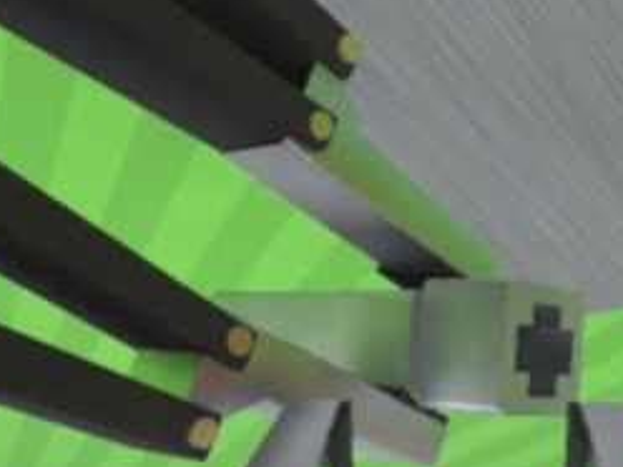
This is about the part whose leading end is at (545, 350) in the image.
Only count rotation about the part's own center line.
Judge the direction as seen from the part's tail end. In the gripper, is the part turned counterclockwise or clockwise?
clockwise
